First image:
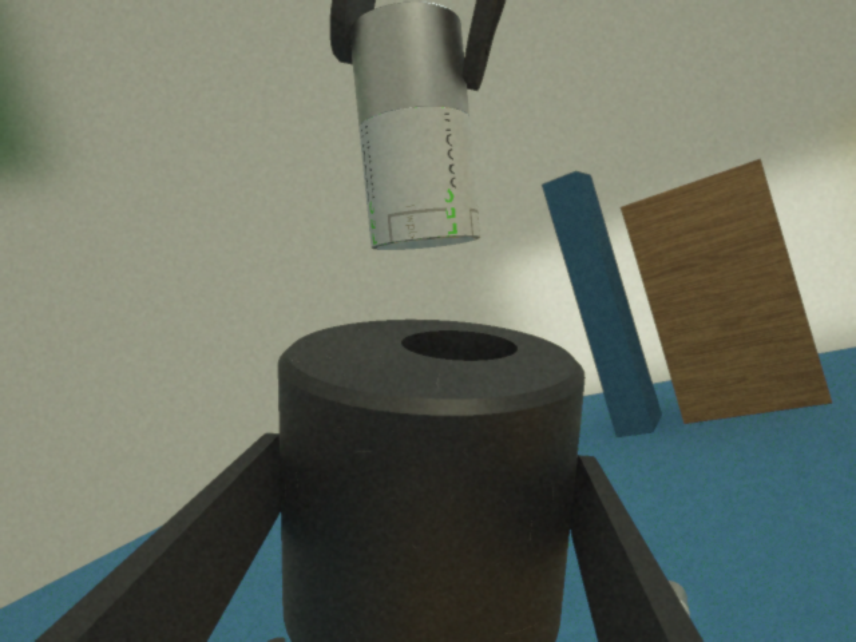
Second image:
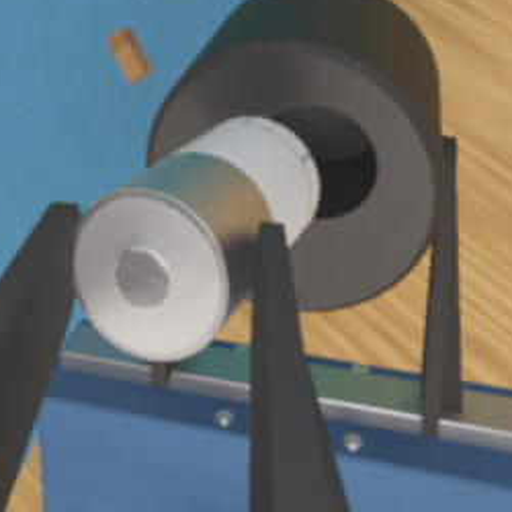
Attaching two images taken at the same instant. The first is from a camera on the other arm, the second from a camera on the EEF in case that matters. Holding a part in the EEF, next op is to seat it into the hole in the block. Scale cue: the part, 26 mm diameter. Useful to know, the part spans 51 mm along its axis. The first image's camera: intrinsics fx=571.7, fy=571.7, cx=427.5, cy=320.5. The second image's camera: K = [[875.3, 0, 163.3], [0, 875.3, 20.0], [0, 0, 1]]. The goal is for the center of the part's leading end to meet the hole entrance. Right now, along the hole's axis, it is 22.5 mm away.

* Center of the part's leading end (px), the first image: (426, 244)
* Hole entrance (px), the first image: (459, 344)
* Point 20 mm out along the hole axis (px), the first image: (463, 259)
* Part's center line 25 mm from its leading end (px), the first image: (415, 137)
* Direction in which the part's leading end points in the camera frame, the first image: [0.10, 0.99, 0.05]
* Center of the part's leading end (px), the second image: (254, 181)
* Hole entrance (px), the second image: (314, 163)
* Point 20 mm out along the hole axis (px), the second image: (302, 206)
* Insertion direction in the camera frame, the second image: [0.28, -0.28, 0.92]
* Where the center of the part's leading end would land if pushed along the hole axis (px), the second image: (273, 135)
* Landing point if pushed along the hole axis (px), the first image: (422, 336)
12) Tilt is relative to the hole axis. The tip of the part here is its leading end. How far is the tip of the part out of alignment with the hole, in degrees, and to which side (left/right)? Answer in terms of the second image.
11 degrees, right
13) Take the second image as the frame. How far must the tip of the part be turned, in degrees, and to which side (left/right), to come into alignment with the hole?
11 degrees, left
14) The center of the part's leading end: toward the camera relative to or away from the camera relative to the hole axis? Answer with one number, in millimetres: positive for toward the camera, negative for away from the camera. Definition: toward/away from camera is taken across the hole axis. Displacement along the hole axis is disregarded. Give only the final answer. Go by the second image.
+3.0
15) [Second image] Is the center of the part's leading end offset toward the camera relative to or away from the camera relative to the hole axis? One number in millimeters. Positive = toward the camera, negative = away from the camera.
+3.0
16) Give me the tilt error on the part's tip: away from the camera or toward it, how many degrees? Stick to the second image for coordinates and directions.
Away from the camera, 6°
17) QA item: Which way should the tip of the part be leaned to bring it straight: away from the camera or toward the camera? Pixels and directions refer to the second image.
The tip should be leaned 6° toward the camera.
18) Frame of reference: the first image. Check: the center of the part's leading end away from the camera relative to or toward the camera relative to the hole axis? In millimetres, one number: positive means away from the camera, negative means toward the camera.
+6.1
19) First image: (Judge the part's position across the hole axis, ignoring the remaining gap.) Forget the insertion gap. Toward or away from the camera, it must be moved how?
Toward the camera
